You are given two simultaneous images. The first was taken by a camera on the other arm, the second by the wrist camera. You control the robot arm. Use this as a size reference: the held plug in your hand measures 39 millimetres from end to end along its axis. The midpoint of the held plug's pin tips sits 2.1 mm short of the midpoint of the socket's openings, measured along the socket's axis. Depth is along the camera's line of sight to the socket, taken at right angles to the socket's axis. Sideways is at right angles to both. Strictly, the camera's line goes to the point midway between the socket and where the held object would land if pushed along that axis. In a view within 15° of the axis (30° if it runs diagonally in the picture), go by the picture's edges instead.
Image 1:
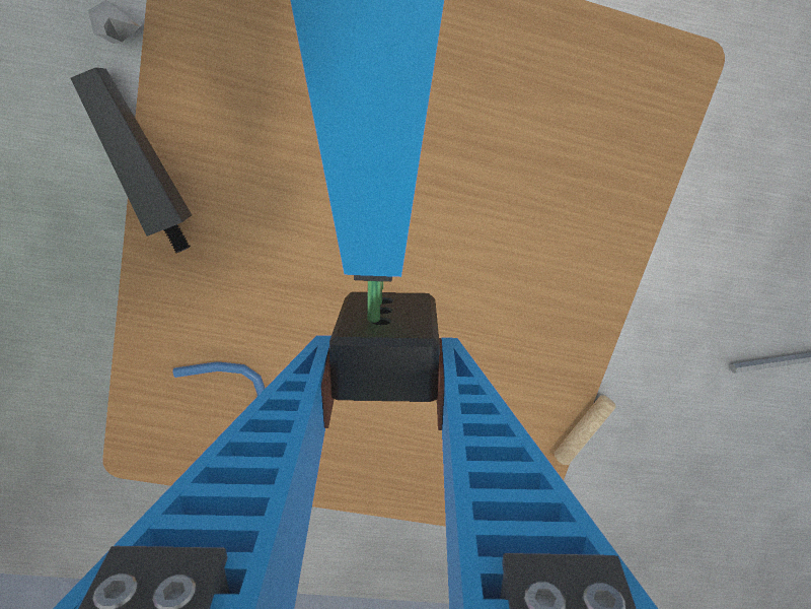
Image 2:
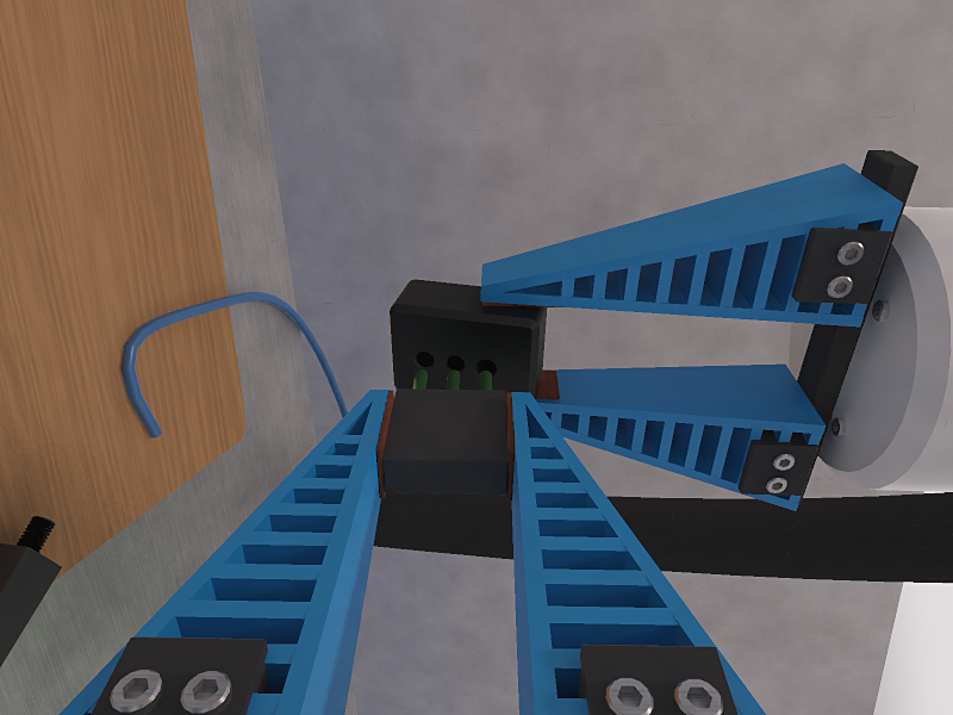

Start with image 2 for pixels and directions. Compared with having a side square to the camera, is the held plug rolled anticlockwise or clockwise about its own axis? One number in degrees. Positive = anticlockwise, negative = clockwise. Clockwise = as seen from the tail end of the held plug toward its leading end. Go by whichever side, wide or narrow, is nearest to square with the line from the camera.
4
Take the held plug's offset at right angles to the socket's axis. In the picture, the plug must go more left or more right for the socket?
More left
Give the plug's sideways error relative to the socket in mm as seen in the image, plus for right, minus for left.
+0.8 mm
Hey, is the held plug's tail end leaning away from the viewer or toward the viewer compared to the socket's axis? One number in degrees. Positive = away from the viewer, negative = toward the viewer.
-5
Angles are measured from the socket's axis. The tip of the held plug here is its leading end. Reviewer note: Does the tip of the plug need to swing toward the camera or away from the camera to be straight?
The tip needs to swing 5° toward the camera.
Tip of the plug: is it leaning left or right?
Left.
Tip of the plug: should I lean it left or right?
Right.
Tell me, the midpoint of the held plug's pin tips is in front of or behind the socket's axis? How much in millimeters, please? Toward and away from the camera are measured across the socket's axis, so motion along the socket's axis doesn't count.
Behind, 1.7 mm
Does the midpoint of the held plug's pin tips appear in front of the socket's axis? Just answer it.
No
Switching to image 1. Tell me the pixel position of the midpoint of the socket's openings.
(382, 310)
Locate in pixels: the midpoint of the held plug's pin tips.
(375, 303)
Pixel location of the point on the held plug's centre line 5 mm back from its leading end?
(376, 286)
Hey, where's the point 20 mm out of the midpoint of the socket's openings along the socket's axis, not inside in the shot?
(382, 236)
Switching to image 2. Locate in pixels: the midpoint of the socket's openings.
(455, 364)
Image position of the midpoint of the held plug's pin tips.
(453, 375)
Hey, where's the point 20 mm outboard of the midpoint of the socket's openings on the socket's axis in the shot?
(433, 410)
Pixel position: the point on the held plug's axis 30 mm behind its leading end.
(447, 449)
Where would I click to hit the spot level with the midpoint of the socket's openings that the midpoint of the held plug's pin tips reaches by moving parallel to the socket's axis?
(455, 370)
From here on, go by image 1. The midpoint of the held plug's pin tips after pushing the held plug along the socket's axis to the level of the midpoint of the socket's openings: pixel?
(375, 310)
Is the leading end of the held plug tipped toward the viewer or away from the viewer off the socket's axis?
Away
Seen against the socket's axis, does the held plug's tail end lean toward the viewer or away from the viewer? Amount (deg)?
Toward, 12 degrees
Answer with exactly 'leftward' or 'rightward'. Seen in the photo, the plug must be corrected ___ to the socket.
rightward
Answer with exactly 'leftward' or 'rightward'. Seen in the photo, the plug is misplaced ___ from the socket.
leftward
